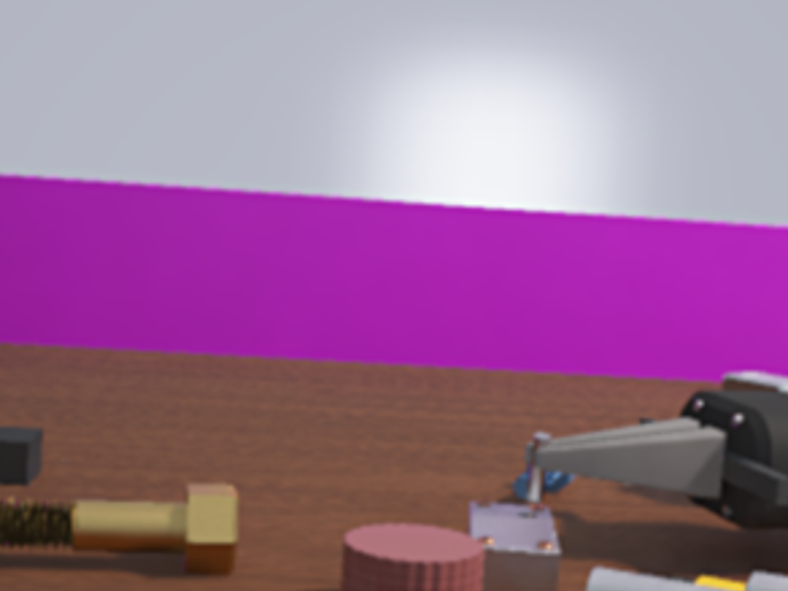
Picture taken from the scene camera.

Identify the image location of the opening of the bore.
[526, 515]
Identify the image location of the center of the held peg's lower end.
[533, 503]
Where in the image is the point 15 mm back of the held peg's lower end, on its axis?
[538, 469]
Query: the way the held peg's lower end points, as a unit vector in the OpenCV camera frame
[-0.11, 0.96, 0.25]
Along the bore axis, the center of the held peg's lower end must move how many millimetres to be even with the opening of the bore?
4.7 mm
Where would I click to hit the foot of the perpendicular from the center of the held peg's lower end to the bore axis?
[527, 504]
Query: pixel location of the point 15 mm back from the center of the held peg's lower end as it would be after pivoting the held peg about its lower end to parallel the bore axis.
[536, 467]
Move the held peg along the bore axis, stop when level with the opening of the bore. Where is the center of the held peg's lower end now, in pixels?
[532, 514]
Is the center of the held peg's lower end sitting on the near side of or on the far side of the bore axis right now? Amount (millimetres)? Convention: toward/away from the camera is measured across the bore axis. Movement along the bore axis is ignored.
Can't tell exactly from this view: probably between 13.0 mm to the near side and 7.0 mm to the far side. A closer look or another angle would help.
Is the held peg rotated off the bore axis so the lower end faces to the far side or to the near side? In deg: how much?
Hard to tell from this view: probably between 27° to the near side and 11° to the far side. A closer look or another angle would help.
